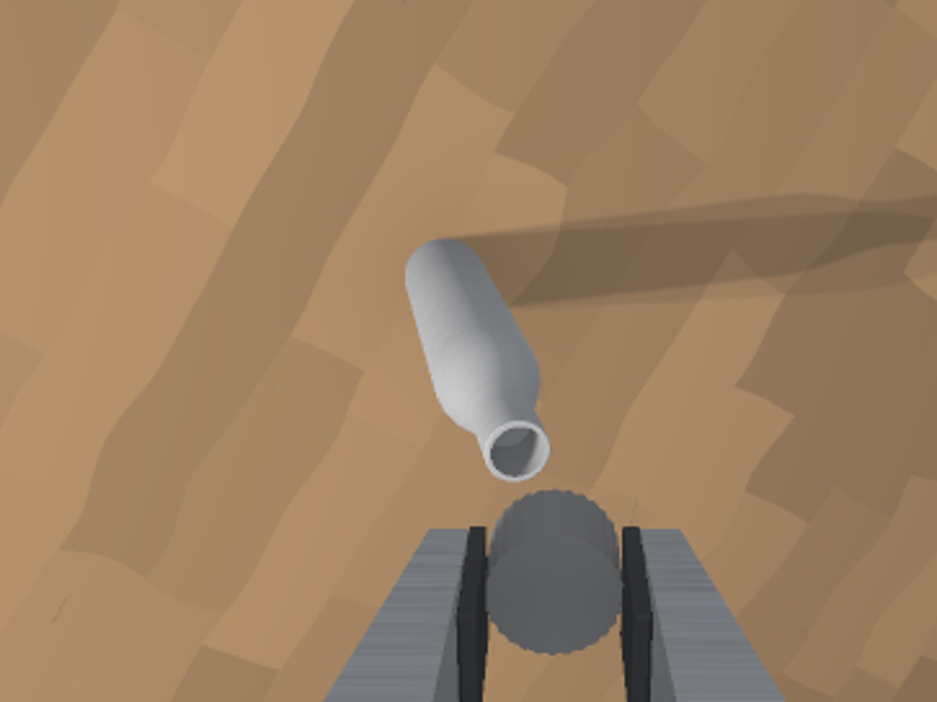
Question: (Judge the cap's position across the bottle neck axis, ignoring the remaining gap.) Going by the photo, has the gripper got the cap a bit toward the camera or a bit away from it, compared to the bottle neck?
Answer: A bit away from the camera, 1.3 mm.
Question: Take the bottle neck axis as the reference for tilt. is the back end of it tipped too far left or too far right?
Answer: left
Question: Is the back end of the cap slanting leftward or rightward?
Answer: It slants leftward.
